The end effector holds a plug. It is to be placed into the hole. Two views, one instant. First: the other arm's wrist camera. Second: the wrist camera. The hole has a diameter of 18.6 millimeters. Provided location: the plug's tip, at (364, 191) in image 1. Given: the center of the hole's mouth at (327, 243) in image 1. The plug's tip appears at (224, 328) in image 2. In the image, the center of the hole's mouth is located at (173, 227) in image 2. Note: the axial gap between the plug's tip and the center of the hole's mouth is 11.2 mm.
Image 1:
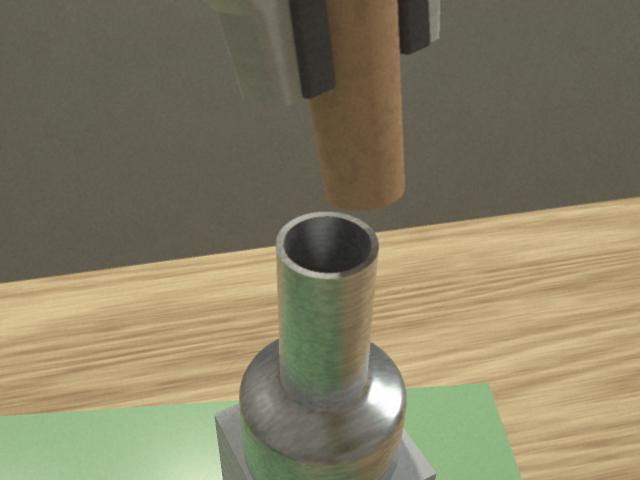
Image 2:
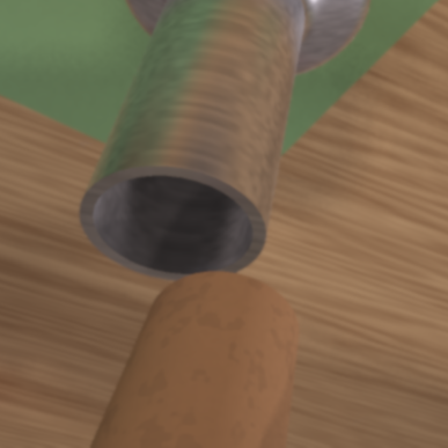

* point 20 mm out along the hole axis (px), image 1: (329, 164)
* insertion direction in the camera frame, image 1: [-0.02, 0.77, 0.64]
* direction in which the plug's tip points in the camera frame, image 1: [0.13, 0.85, 0.51]
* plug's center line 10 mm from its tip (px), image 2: (201, 411)
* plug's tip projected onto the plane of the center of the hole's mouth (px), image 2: (242, 241)
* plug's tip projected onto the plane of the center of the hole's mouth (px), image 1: (361, 233)
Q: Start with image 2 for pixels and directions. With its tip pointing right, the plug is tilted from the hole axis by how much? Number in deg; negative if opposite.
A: 3
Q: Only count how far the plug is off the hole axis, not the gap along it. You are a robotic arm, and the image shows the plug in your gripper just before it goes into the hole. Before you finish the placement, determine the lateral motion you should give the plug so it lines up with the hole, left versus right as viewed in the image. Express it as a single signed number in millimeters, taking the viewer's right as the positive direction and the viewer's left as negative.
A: -8 mm
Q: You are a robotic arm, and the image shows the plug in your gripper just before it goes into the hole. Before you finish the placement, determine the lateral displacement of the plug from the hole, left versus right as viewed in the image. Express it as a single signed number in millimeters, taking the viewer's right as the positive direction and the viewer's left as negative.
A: +8 mm
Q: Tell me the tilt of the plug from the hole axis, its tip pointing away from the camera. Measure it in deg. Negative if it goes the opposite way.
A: 12
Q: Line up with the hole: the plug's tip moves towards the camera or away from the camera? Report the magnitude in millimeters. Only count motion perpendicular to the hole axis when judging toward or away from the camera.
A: 0 mm
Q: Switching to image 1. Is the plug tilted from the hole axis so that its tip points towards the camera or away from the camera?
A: towards
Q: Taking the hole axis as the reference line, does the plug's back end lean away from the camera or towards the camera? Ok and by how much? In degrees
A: away, 8°
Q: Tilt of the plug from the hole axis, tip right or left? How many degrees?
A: right, 9°
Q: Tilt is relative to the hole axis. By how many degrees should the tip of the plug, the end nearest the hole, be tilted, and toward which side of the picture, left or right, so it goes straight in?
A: 9° to the left
